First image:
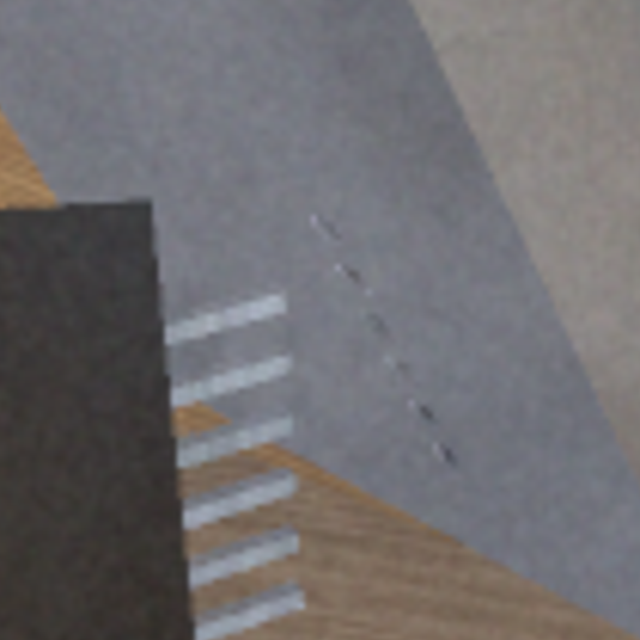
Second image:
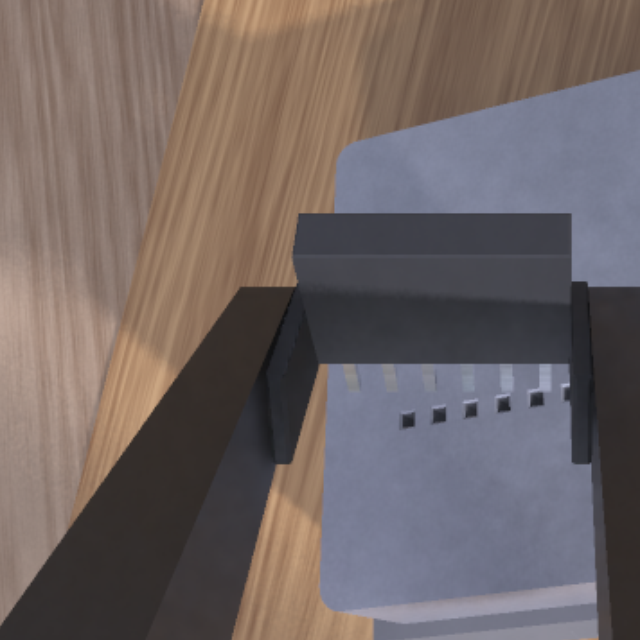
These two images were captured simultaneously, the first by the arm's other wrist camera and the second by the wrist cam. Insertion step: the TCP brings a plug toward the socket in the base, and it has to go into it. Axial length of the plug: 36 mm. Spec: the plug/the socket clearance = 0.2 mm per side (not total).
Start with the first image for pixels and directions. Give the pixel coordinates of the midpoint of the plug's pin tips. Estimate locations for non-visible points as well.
[289, 449]

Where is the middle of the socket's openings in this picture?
[388, 348]

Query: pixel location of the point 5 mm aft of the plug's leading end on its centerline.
[229, 469]

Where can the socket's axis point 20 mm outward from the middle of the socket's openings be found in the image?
[212, 534]

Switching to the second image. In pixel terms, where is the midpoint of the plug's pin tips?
[450, 386]

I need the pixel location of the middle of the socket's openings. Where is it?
[486, 406]

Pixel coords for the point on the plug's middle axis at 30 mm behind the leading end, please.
[436, 262]

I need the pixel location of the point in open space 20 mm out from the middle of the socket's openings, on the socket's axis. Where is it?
[417, 371]

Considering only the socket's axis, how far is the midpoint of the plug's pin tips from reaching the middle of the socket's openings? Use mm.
11.4 mm

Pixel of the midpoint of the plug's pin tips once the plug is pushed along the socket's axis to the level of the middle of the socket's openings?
[487, 405]

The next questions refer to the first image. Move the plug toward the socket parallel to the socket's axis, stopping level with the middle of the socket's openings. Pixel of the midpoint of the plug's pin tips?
[387, 346]

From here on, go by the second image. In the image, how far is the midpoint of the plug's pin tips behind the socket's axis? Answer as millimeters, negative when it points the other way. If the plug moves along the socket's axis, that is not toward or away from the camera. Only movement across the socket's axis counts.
-0.2

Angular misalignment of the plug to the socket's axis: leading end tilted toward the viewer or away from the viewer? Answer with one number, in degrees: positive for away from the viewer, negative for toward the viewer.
15

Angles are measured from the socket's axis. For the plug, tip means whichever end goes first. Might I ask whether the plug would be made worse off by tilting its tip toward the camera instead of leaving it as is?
No

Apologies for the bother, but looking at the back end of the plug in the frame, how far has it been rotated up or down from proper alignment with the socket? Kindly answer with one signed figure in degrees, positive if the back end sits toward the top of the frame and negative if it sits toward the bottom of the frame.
+23°

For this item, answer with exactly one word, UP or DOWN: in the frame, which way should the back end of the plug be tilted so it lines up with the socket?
DOWN

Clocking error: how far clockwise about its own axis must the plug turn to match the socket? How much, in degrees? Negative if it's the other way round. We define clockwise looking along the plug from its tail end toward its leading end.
0
